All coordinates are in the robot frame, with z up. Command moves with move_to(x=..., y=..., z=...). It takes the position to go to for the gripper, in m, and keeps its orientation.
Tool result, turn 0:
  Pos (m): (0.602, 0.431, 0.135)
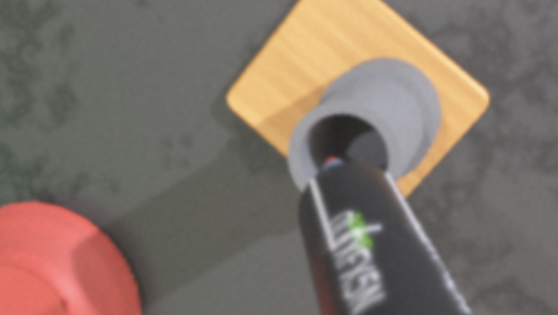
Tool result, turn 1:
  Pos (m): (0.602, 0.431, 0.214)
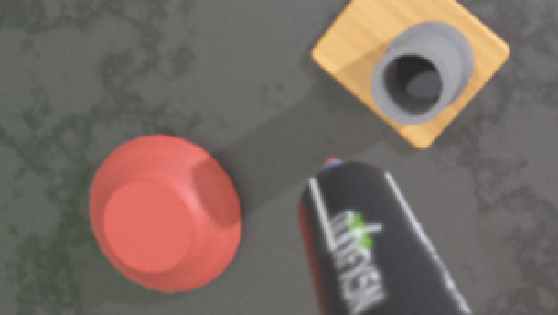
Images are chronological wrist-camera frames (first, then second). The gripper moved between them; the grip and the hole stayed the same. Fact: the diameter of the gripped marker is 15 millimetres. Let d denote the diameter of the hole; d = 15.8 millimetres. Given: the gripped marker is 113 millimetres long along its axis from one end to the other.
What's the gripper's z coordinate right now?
0.214
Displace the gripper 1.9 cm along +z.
move_to(x=0.602, y=0.431, z=0.233)
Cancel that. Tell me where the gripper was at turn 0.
(0.602, 0.431, 0.135)
